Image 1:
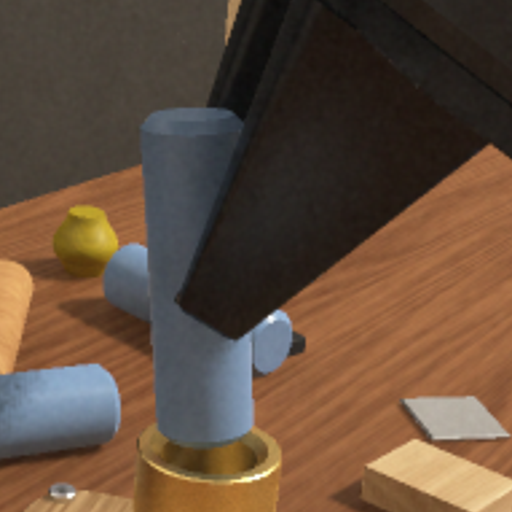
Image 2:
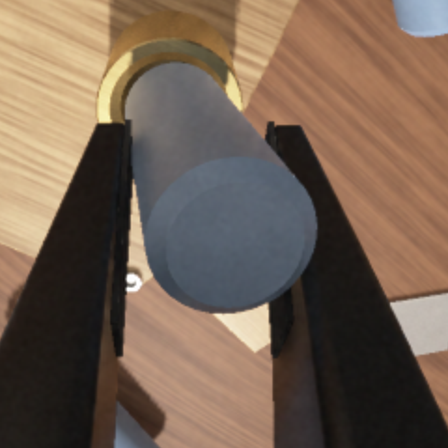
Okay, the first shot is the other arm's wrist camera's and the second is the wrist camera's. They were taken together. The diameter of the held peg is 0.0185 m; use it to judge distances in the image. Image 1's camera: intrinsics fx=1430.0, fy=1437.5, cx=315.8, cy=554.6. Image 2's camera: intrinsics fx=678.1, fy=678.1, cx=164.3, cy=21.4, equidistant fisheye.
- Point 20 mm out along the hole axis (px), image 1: [218, 350]
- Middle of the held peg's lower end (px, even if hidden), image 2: [174, 109]
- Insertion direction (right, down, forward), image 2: [0.01, -0.21, 0.98]
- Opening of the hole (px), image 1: [209, 446]
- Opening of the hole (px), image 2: [169, 110]
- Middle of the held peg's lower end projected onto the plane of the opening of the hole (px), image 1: [204, 444]
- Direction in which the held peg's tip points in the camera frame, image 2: [-0.09, -0.11, 0.99]
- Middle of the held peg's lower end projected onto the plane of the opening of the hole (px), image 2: [174, 105]
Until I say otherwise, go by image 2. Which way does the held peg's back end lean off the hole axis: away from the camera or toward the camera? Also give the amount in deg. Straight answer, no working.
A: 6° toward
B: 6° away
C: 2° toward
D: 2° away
A
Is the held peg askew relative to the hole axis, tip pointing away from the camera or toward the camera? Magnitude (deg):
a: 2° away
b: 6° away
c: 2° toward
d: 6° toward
b
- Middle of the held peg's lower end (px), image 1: [205, 434]
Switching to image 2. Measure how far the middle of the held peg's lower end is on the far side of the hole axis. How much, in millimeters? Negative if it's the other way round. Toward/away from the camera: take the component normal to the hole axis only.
-0.9
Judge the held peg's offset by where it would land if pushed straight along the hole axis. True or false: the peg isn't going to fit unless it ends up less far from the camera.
False
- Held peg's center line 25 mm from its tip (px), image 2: [192, 149]
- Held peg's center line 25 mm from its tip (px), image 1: [200, 307]
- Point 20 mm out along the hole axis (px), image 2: [168, 151]
